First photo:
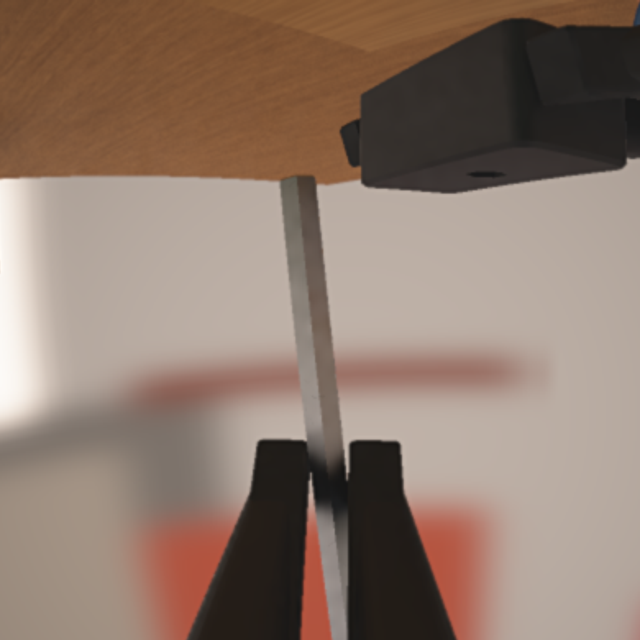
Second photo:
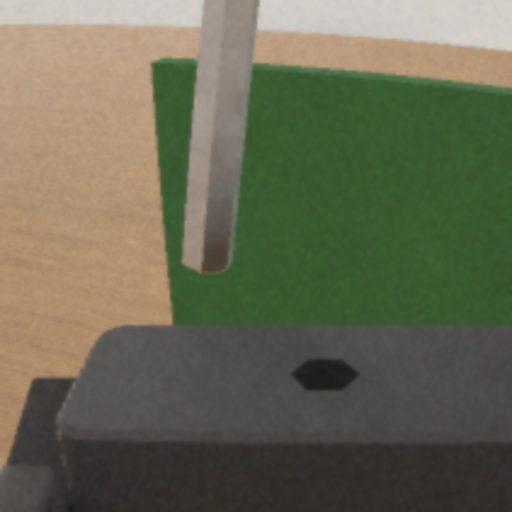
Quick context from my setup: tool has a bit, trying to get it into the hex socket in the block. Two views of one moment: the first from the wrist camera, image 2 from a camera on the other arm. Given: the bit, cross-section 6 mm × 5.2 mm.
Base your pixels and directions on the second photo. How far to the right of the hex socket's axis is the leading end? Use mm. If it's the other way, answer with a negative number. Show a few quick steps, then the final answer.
Leading end at [207, 264], hex socket at [325, 374]
Gap along the axis ≈ 0.5 mm
Pushed straight in, it lands at [207, 268]
Its miss has a component of 110.9 px to the left
Scale that way ≈ 9.87 px/mm
Offset = 110.9 / 9.87 = 11.2 mm
Answer: -11.2

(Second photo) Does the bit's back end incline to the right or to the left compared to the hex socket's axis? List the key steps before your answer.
Leading end at [207, 264]
20 mm back along its center line: [222, 94]
If it were straight, that would be at [197, 91]
The difference has a component of 25.3 px to the right
At about 9.47 px/mm, that's 25.3 / 9.47 = 2.7 mm
Its back end leans asin(2.7 / 20) = 8° that way, so its leading end points to the left
Answer: right

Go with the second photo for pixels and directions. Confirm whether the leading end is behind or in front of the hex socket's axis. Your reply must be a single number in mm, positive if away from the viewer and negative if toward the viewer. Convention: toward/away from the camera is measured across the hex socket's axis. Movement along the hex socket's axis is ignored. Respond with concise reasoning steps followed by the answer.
The second photo: leading end at [207, 264], hex socket at [325, 374]
The first photo: leading end at [297, 179], hex socket at [486, 174]
Let g be the gap along the axis, d the offset away from the second photo's camera, and s the offset to the right in the second photo
s ≈ -11.2 mm
In the second photo it looks 12.6 mm out along the axis: 0.86 g + 0.5 d + 0.04 s = 12.6
In the first photo it looks -27.3 mm across the axis (right is positive): -0.85 d + 0.53 s = -27.3
Solving: g = 0.6 mm, d = 25.1 mm
Answer: +25.1

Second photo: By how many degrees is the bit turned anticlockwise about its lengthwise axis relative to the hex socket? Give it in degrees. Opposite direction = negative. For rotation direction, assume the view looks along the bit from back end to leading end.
+24
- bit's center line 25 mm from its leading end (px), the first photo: [314, 346]
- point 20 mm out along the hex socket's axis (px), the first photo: [486, 309]
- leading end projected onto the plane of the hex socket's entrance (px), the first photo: [297, 175]

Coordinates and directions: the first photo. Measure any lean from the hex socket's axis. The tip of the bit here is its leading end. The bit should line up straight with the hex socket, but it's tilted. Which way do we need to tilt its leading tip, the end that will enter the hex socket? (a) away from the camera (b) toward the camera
b

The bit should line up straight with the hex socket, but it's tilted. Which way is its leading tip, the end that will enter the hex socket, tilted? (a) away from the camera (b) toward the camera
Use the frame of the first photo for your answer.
a
